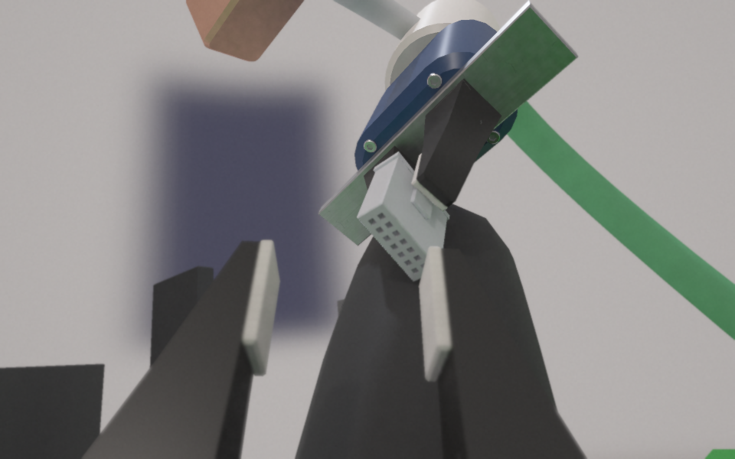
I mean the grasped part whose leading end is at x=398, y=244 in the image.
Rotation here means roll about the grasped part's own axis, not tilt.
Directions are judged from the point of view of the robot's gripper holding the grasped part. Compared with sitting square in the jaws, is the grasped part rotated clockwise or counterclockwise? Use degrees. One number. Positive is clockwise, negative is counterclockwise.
-10
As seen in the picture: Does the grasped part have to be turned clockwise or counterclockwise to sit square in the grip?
Counterclockwise
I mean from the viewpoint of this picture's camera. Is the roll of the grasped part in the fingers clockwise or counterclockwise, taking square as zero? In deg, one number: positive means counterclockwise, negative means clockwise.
-10
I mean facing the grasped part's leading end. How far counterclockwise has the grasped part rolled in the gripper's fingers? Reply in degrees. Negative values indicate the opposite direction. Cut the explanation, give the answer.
-10
